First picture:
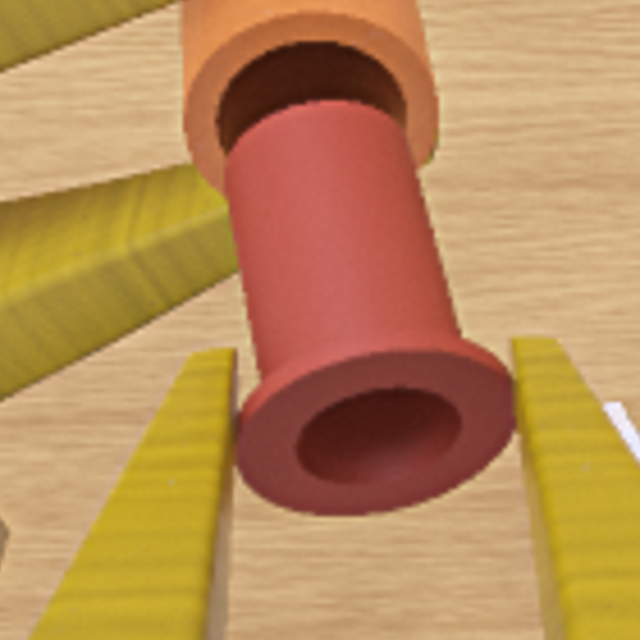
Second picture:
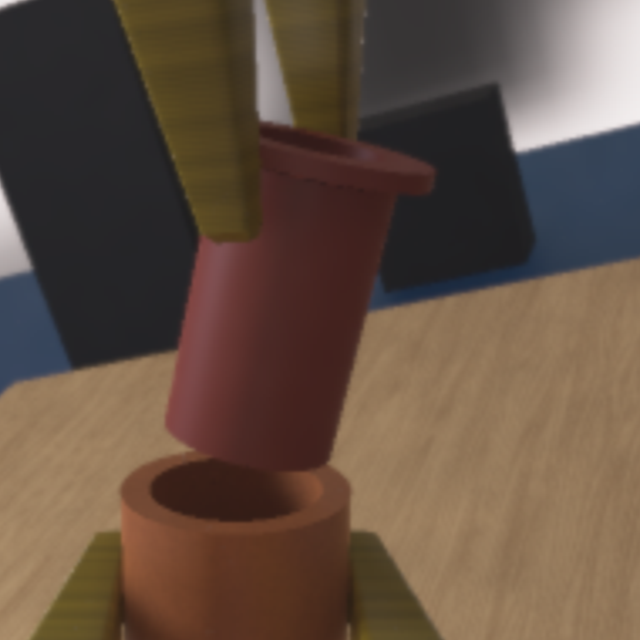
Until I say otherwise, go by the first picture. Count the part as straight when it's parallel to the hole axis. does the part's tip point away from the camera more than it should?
no
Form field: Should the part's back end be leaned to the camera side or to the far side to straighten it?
The back end should be leaned 11° to the camera side.
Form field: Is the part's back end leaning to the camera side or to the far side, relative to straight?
The back end leans 11° to the far side.
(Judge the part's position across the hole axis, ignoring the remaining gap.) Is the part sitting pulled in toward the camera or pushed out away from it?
Pushed out away from the camera, 1.4 mm.
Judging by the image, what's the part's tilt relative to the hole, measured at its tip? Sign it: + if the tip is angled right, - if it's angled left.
-5°
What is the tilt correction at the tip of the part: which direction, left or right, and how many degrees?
Right, 5°
